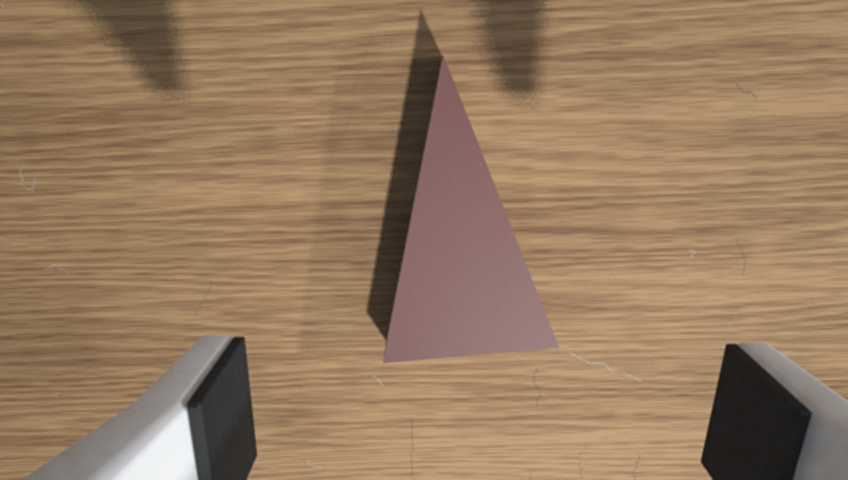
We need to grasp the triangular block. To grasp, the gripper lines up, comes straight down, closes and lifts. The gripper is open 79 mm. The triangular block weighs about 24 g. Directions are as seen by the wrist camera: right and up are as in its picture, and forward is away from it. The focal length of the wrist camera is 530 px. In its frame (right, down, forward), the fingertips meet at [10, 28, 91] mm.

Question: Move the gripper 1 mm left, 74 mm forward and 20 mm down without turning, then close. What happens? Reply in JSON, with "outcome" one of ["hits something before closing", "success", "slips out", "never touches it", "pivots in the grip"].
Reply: {"outcome": "never touches it"}

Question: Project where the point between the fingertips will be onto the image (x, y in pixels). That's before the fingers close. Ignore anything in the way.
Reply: [451, 392]

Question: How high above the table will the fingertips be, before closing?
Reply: 5 mm
